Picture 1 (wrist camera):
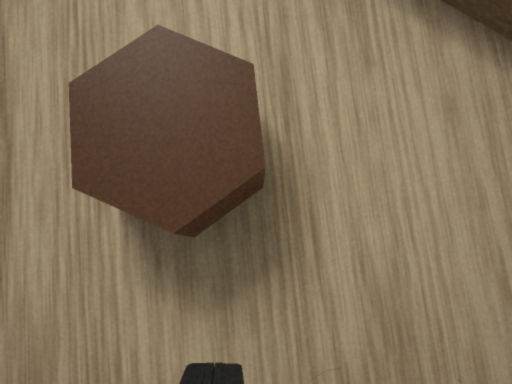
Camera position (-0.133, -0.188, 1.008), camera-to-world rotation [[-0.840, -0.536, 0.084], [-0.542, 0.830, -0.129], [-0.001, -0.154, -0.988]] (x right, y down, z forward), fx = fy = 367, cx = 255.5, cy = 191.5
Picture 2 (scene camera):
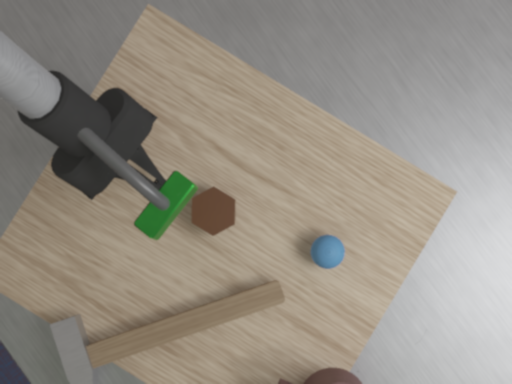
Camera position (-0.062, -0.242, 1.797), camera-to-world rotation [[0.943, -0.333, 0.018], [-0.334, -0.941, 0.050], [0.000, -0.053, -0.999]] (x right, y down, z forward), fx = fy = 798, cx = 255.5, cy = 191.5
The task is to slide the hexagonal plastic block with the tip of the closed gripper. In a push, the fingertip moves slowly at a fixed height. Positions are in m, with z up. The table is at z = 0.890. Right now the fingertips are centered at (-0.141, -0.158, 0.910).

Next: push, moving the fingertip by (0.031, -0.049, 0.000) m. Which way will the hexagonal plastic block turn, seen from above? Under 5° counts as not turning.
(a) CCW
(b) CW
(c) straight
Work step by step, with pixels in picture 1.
The push goes from (215, 370) to (219, 145).
In picture 1, it goes mostly up.
The center of mass is at (177, 141). Projected to the push's height, it's at (173, 135).
The push's line passes right of the center of mass.
Pushing up, right of the center of mass, turns it counterclockwise.
Answer: a
